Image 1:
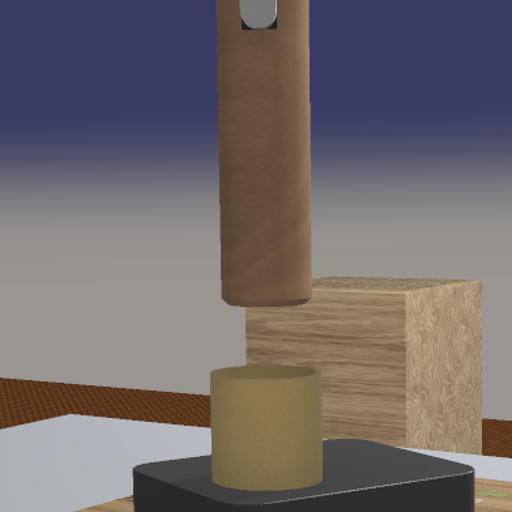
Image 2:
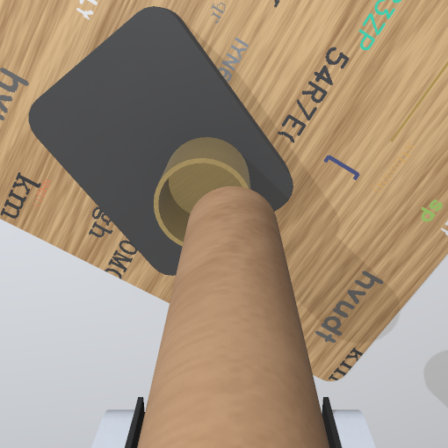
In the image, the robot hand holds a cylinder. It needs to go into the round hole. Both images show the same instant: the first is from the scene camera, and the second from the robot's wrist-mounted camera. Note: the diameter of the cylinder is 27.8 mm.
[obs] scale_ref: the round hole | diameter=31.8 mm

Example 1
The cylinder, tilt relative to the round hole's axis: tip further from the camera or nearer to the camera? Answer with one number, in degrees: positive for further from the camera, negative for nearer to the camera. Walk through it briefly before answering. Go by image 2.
Tip at (232, 226)
50 mm back along its center line: (232, 313)
If it were straight, that would be at (232, 313)
The difference has a component of 0.0 px further from the camera
At about 3.93 px/mm, that's 0.0 / 3.93 = 0.0 mm
Its tail end leans asin(0.0 / 50) = 0° that way
Final answer: 0
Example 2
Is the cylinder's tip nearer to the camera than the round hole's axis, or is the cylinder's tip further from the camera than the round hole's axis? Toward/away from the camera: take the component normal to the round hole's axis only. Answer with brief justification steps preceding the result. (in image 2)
Image 2: tip at (232, 226), round hole at (202, 206)
Image 1: tip at (266, 303), round hole at (265, 371)
Let g be the gap along the axis, d the offset away from image 2's camera, and s the offset to the right in image 2
s ≈ 10.4 mm
In image 2 it looks 4.8 mm out along the axis: 0.35 g + 0.93 d - 0.08 s = 4.8
In image 1 it looks 20.9 mm out along the axis: 0.99 g + 0.02 d - 0.13 s = 20.9
Solving: g = 22.5 mm, d = -2.4 mm
Final answer: nearer
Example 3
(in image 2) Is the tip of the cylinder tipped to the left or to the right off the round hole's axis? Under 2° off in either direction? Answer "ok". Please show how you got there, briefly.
Tip at (232, 226)
50 mm back along its center line: (232, 313)
If it were straight, that would be at (232, 313)
The difference has a component of 0.0 px to the left
At about 4.58 px/mm, that's 0.0 / 4.58 = 0.0 mm
Its tail end leans asin(0.0 / 50) = 0° that way
Final answer: ok
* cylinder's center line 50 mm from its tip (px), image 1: (264, 139)
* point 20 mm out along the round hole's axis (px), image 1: (264, 308)
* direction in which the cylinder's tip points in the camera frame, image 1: [0.02, 1.00, 0.08]
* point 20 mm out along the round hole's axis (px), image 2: (199, 227)
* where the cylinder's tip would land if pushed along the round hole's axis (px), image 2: (232, 202)
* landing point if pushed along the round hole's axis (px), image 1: (267, 376)
